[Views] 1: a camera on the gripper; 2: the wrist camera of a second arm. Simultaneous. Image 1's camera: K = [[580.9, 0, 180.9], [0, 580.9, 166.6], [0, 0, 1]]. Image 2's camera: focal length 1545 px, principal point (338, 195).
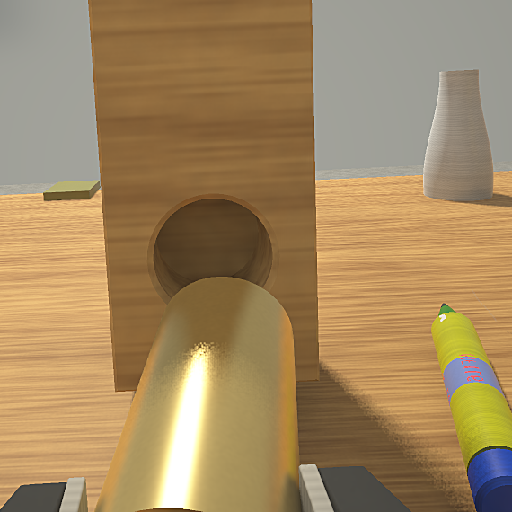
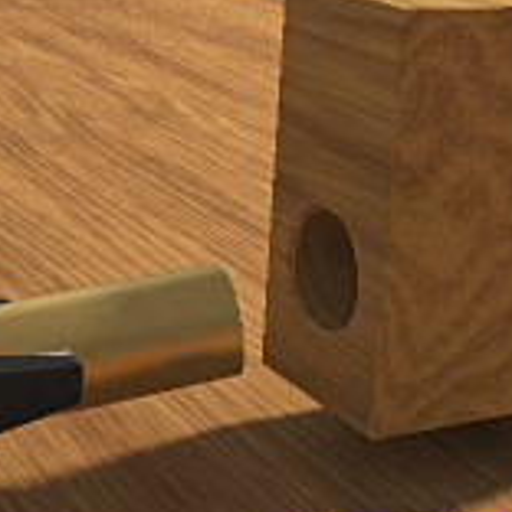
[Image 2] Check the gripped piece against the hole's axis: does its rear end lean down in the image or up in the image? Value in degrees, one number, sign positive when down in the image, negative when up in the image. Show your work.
Tip at (226, 318)
30 mm back along its center line: (86, 348)
If it were straight, that would be at (93, 336)
The difference has a component of 11.5 px down in the image
At about 4.92 px/mm, that's 11.5 / 4.92 = 2.3 mm
Its rear end leans asin(2.3 / 30) = 4° that way, so its tip points up in the image
=> 4

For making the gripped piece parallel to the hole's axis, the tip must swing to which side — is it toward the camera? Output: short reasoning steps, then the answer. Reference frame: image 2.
If it were straight, the gripped piece would be seen about 63° from end-on
It's seen about 76° from end-on
Its rear end leans 76 - 63 = 13° away from the camera, so its tip points toward the camera
=> no

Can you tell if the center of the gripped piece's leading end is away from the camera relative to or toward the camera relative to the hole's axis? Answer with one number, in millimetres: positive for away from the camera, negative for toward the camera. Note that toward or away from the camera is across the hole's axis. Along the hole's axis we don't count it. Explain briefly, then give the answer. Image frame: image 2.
Image 2: tip at (226, 318), hole at (321, 271)
Image 1: tip at (225, 336), hole at (213, 258)
Let g be the gap along the axis, d the offset away from image 2's camera, and s the offset downward in image 2
s ≈ 7.6 mm
In image 2 it looks 21.1 mm out along the axis: 0.86 g + 0.51 d - 0.01 s = 21.1
In image 1 it looks -1.2 mm across the axis (right is positive): -0.98 d + 0.19 s = -1.2
Solving: g = 23.0 mm, d = 2.7 mm
=> 2.7
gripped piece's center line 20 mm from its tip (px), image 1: (214, 410)
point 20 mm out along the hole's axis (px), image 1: (220, 289)
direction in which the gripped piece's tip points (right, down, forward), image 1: [0.15, -0.29, 0.95]
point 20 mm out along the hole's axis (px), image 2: (240, 280)
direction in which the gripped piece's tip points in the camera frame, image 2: [0.93, -0.18, 0.33]
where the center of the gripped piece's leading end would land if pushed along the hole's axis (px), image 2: (319, 306)
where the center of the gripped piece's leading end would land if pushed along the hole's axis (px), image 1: (216, 293)
